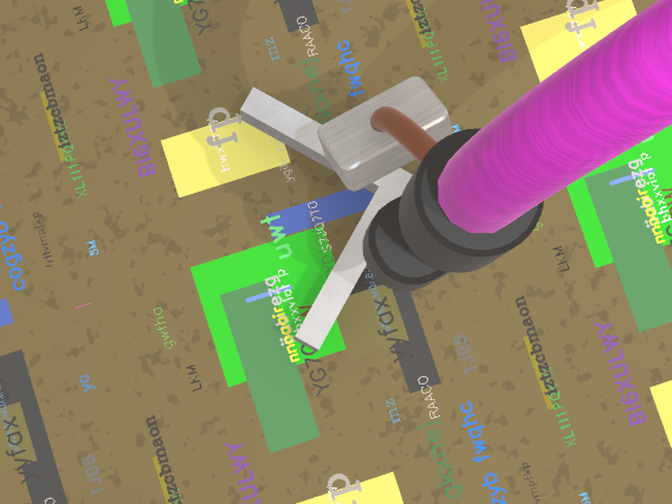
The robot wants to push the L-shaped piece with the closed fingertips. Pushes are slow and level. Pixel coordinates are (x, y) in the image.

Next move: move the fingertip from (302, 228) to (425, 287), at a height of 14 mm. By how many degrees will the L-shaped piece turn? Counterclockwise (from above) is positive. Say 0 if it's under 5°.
25
